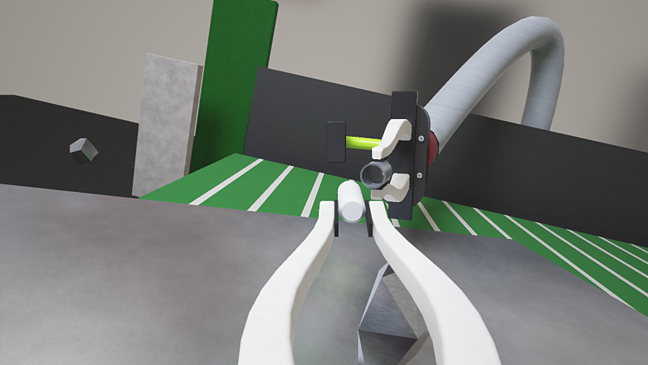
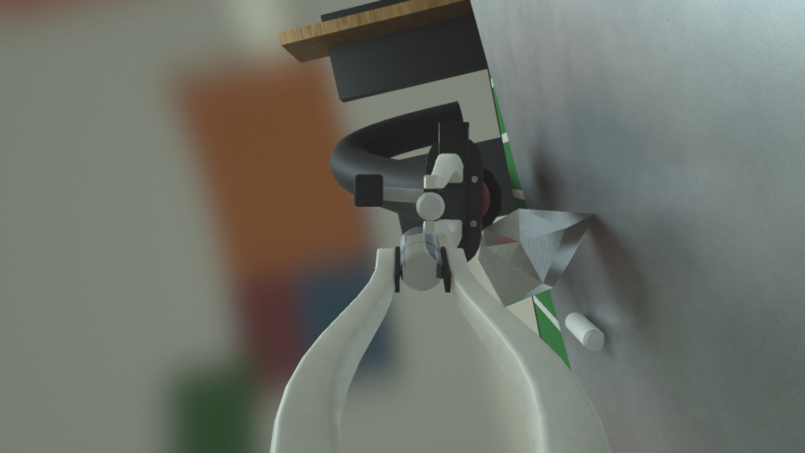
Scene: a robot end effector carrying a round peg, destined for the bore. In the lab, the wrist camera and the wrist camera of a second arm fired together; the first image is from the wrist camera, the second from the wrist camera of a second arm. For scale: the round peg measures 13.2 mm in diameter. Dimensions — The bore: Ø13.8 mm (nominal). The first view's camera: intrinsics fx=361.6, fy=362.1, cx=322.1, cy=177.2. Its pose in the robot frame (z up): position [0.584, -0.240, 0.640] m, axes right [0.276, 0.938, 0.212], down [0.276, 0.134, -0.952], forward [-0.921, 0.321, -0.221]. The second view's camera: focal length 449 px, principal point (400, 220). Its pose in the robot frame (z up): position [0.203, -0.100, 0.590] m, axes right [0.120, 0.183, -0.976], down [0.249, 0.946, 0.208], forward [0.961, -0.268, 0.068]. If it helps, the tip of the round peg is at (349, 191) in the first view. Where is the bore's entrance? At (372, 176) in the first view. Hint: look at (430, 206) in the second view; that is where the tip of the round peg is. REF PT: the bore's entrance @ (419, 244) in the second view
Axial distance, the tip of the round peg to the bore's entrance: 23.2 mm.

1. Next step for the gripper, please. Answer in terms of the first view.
Swing the round peg's rear end 18° to the left and 3° toward the top of the picture, pivoting on its tip. Shift the round peg 8 mm to the right and 6 mm toward the top of the picture. Then guide it straight in.
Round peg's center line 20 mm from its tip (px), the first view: (350, 201)
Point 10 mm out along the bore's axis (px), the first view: (368, 178)
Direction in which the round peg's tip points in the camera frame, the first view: [0.03, -0.22, 0.98]
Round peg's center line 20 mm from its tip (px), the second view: (429, 205)
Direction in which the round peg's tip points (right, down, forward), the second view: [-0.05, 0.06, -1.00]
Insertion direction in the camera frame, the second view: [0.00, 0.38, -0.93]
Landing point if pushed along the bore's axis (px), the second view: (433, 226)
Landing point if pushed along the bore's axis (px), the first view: (359, 184)
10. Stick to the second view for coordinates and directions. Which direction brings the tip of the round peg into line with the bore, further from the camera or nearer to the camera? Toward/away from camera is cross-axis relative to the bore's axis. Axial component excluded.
Further
